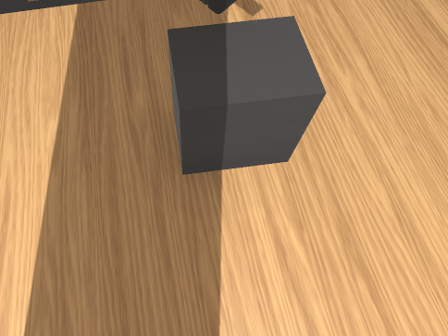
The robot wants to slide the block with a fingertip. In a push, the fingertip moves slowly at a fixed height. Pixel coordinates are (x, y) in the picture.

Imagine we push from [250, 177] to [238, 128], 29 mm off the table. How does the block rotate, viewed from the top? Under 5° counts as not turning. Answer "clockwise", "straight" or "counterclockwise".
straight
